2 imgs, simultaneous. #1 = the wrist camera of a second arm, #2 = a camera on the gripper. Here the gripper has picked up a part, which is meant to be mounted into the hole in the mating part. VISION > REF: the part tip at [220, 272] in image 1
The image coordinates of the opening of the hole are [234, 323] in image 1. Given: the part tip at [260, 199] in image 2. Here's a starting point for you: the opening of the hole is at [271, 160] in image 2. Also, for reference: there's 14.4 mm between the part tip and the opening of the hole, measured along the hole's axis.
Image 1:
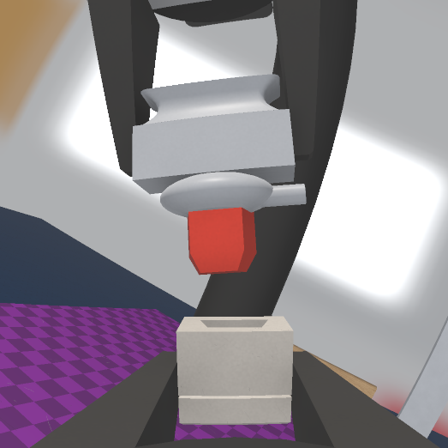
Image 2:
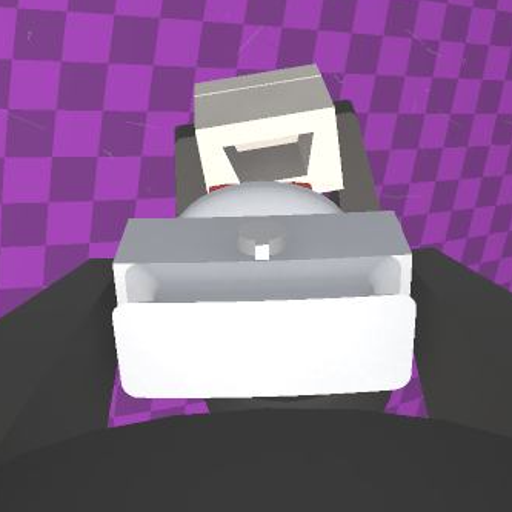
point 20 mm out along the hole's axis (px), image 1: [234, 252]
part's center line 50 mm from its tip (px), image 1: [212, 106]
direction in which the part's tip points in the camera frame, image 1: [0.06, 0.99, -0.10]
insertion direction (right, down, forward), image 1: [0.00, 1.00, 0.05]
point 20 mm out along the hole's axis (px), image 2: [281, 208]
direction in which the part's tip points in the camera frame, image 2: [-0.01, -0.24, 0.97]
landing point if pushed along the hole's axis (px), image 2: [255, 165]
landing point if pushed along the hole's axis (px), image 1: [221, 323]
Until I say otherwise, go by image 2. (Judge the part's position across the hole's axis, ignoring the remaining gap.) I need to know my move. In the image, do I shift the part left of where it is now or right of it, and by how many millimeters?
Right of it, 3.7 mm
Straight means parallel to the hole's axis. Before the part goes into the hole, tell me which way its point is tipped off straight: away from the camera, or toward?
Away
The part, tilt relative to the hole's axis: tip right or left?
right
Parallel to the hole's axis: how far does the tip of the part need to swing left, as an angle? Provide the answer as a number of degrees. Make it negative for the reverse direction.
3
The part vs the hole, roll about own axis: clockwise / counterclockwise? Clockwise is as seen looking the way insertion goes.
clockwise
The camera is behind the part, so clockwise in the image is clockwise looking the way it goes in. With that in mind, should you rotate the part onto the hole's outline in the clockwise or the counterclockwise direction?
Rotate it in the counterclockwise direction.
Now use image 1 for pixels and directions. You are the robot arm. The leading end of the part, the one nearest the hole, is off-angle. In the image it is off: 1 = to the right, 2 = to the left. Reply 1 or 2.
1
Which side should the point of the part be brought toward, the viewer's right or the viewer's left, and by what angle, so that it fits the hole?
The viewer's left, 3°
